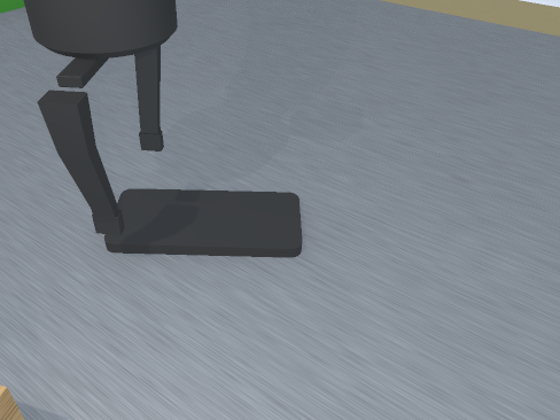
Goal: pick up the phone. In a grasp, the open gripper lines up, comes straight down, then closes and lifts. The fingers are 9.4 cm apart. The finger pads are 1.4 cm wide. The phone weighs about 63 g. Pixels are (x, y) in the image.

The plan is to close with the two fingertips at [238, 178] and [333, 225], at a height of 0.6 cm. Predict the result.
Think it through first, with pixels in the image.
Way in: clear.
The fingers overlap it by 0.3 cm from their tips.
They meet a corner or a slope.
That's too steep for friction to hold.
Answer: It slips out as the fingers close.
